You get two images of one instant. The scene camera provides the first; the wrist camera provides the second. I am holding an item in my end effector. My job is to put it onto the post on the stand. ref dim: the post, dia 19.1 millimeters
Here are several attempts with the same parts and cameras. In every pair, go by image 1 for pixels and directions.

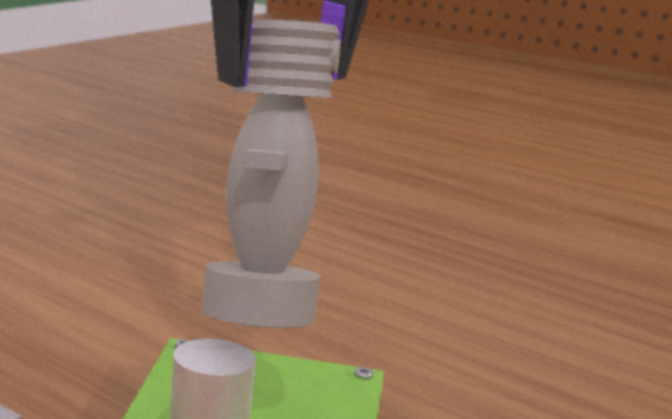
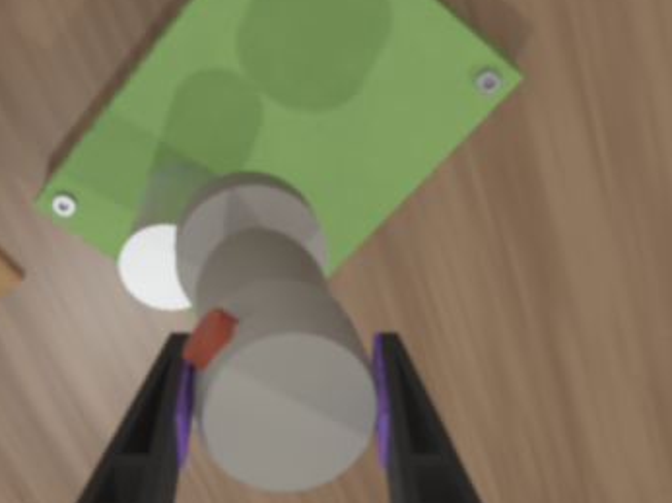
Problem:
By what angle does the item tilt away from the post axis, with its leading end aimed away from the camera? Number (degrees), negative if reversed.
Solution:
-13
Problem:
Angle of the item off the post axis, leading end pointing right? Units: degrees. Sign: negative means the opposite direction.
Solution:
-1
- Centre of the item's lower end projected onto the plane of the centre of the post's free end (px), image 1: (256, 331)

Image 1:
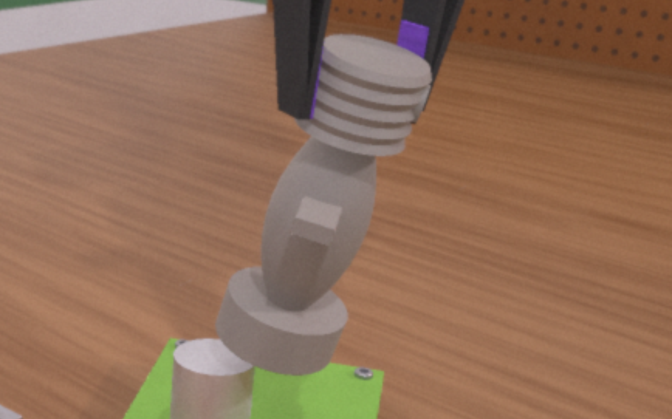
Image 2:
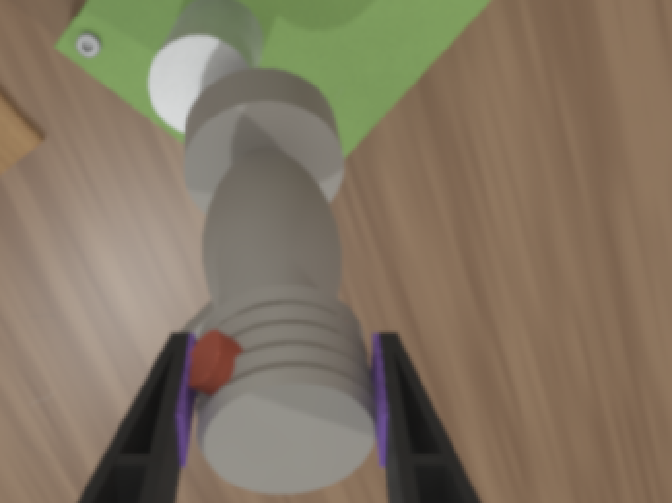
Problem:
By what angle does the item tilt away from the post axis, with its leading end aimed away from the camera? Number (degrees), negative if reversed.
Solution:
7
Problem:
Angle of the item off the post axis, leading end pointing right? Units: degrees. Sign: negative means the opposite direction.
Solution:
-12
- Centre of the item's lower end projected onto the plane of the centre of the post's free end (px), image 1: (270, 361)

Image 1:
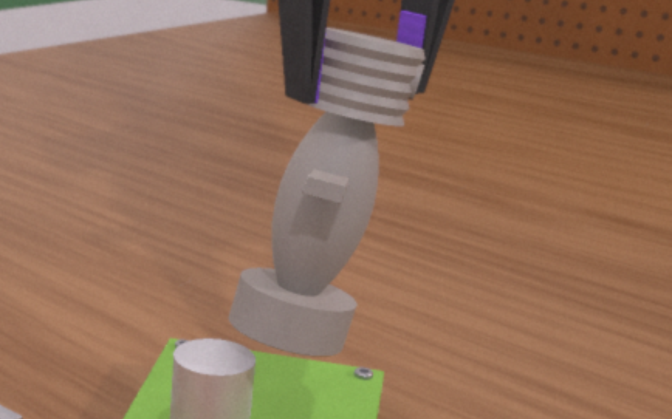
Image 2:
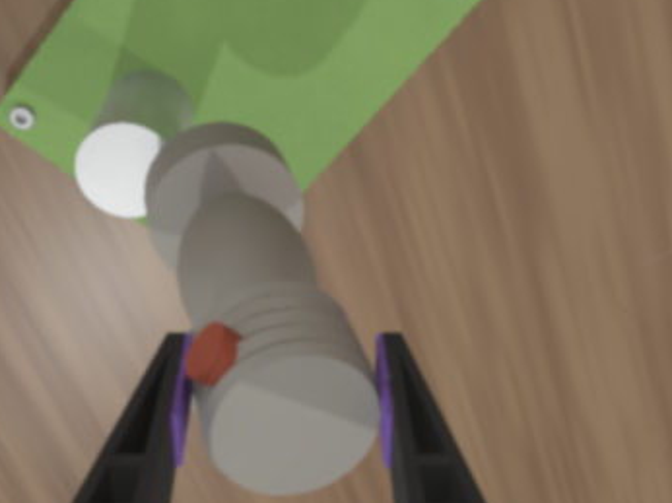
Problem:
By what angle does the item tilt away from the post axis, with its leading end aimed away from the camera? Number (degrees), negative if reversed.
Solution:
-7
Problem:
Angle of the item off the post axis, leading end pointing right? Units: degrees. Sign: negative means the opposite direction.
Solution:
-10
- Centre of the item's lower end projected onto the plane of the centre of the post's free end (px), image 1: (283, 349)

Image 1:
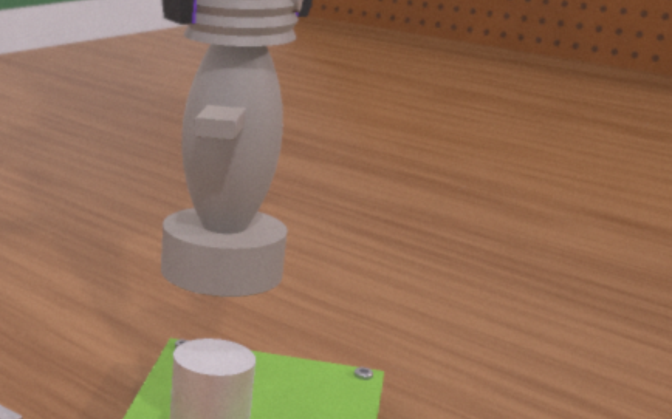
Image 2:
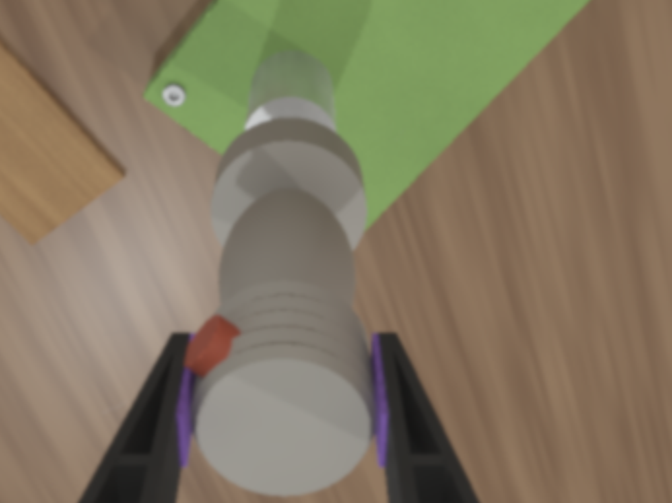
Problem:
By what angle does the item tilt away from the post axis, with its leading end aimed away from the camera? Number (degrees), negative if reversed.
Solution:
0
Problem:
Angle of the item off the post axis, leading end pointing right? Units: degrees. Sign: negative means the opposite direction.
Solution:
0
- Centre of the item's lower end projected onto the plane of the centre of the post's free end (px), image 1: (214, 356)
